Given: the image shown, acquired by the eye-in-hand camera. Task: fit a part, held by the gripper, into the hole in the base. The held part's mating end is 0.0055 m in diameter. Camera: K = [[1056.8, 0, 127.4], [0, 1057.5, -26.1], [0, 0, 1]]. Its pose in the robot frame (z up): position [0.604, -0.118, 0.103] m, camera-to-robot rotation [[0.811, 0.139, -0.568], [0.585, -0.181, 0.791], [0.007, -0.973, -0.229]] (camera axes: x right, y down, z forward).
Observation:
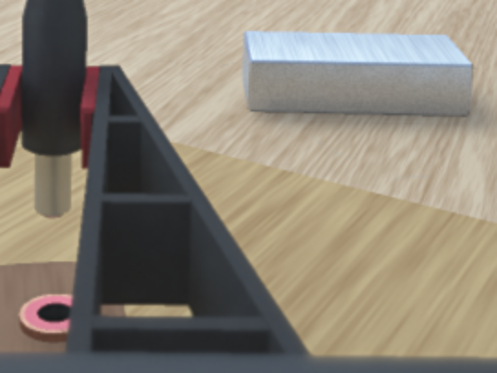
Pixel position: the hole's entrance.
(55, 312)
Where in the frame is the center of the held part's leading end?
(52, 212)
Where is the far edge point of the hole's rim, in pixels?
(55, 302)
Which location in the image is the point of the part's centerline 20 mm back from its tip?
(54, 84)
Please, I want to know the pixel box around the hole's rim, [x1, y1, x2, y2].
[36, 302, 74, 323]
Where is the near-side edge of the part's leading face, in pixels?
(52, 218)
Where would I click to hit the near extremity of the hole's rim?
(55, 323)
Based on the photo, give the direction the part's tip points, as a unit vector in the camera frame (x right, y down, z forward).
[-0.03, 0.97, 0.25]
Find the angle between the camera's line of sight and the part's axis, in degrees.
63
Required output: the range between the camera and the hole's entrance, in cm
17.2 cm
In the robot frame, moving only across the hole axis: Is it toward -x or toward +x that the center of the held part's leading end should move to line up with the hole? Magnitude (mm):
1.4 mm -x
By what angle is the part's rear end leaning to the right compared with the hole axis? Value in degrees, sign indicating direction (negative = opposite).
1
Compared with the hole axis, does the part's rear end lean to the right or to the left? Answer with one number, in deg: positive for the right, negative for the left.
1
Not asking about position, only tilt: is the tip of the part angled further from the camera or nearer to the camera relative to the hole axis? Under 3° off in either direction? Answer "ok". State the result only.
ok
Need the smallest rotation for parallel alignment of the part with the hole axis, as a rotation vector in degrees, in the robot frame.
[0, -2, 0]
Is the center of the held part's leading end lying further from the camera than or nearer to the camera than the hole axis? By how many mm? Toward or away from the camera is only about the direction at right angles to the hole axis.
2.6 mm nearer
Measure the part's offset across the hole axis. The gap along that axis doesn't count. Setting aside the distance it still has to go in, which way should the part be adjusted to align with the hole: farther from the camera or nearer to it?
Farther
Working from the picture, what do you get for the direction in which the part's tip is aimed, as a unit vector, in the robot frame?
[-0.03, 0.00, -1.00]
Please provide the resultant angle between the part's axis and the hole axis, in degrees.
2
